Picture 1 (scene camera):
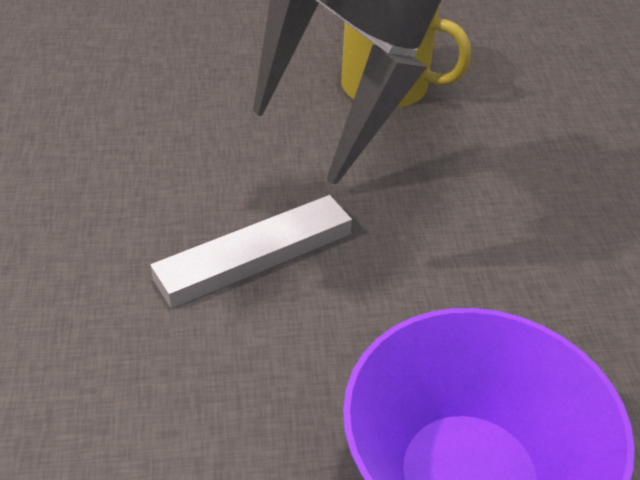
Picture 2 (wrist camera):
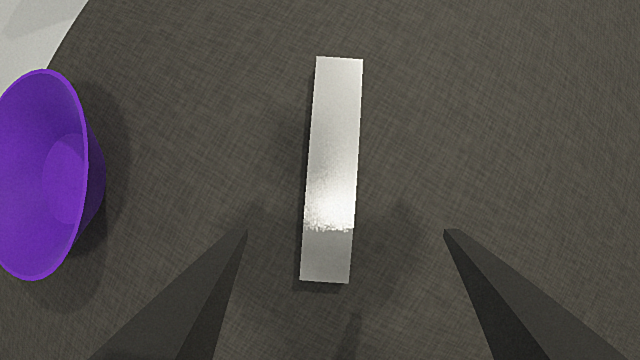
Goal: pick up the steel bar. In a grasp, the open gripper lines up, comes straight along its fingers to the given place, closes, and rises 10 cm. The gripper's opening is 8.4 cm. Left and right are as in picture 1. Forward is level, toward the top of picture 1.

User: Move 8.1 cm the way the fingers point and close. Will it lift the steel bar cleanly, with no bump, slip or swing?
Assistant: Yes.
